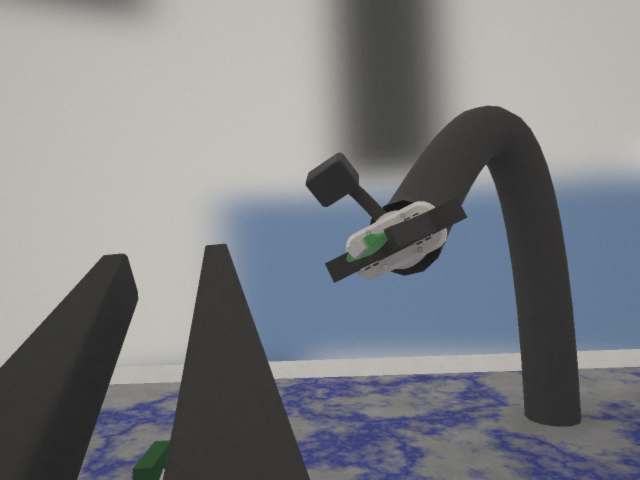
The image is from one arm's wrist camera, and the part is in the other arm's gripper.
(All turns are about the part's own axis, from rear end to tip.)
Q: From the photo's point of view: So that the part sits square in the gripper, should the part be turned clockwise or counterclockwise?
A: clockwise
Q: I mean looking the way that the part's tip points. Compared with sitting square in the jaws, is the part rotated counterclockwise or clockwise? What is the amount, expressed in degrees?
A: clockwise, 15.3°
